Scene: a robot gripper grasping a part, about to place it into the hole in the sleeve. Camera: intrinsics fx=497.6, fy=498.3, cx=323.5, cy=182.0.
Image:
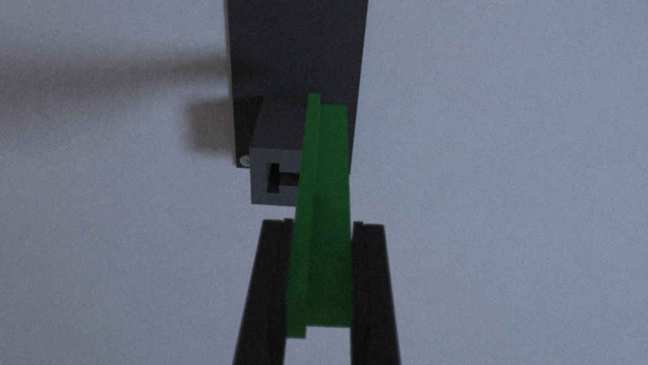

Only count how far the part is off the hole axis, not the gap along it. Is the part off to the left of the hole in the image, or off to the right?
It's off to the right.

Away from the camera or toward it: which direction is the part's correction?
Away from the camera.

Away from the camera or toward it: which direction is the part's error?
Toward the camera.

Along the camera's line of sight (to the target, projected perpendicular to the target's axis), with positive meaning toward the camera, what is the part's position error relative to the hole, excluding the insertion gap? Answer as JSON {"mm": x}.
{"mm": 32.3}
